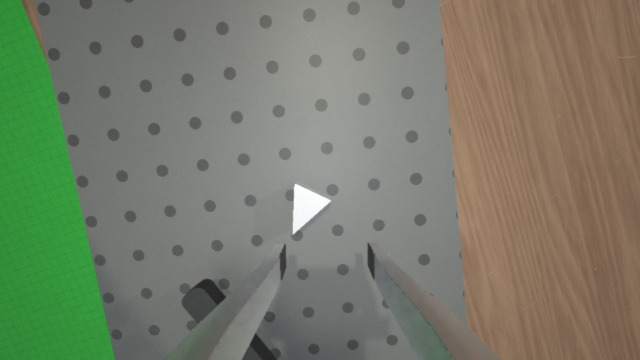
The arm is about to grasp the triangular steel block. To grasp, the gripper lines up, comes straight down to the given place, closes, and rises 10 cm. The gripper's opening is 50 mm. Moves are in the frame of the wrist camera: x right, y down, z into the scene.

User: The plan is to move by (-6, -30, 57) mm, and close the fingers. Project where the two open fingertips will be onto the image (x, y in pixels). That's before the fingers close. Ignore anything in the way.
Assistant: (288, 199) and (347, 198)

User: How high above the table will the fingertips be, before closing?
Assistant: 5 mm

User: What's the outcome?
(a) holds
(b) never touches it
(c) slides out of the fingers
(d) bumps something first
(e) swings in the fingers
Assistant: a
